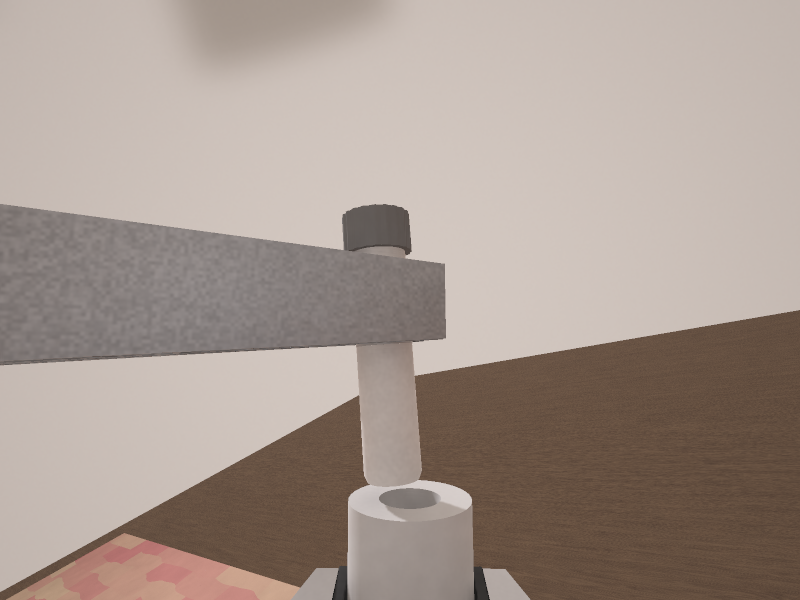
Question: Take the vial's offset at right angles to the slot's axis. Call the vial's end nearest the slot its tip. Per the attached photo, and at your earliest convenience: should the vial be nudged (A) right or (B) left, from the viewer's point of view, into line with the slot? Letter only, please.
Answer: A

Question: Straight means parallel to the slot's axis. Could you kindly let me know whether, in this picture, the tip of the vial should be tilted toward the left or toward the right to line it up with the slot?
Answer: The tip should be tilted toward the left.

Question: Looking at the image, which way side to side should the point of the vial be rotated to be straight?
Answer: Left
